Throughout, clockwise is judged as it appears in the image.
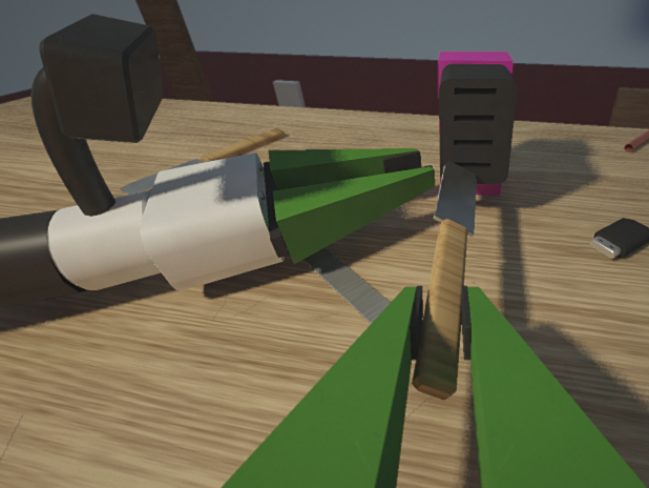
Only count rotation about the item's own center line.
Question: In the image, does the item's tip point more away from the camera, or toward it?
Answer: Away
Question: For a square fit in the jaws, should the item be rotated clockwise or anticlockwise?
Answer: Anticlockwise
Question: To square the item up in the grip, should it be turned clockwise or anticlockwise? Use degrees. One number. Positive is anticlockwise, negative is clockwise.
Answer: +28
